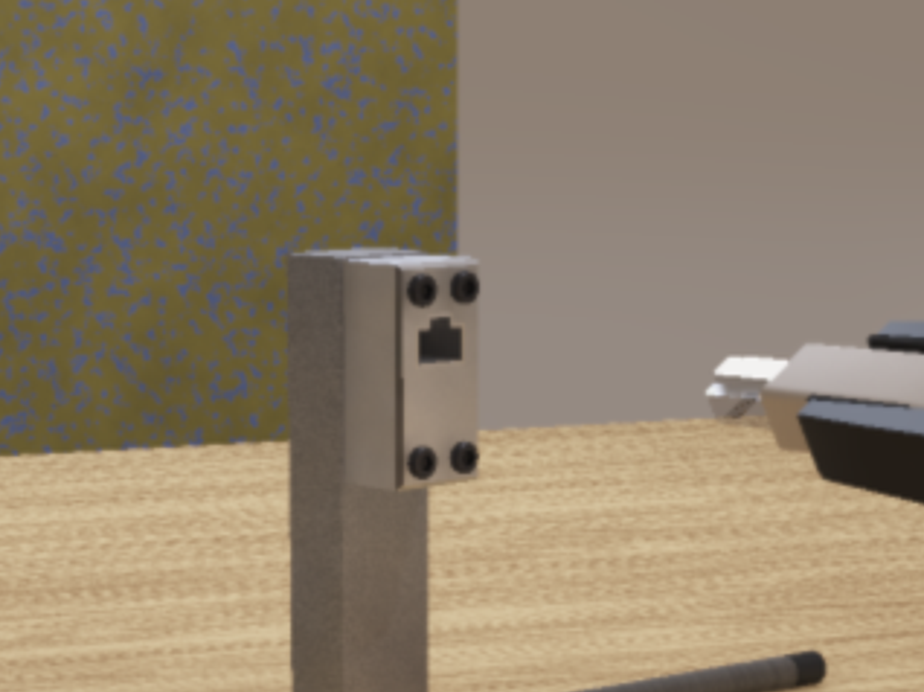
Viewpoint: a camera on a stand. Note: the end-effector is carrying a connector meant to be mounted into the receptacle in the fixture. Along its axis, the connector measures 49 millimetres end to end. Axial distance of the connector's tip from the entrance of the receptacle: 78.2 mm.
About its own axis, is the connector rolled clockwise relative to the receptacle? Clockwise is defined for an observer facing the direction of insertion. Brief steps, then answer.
Across its tip, its midline runs from [721, 370] to [736, 409]
Matched to the receptacle, that would run from [730, 365] to [728, 414]
So it's rolled about 30° counterclockwise
Answer: no
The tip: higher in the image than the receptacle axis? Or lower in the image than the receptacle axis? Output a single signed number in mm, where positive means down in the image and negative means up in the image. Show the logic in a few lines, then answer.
Tip at [729, 389], receptacle at [440, 345]
Gap along the axis ≈ 78.2 mm
Pushed straight in, it lands at [446, 359]
Its miss has a component of 13.5 px down in the image
Scale that way ≈ 4.95 px/mm
Offset = 13.5 / 4.95 = 2.7 mm
Answer: 2.7
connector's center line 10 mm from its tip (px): [772, 394]
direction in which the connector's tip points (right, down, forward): [-0.64, -0.16, 0.75]
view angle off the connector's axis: 49°
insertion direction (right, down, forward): [-0.61, -0.16, 0.78]
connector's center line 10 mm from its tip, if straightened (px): [770, 394]
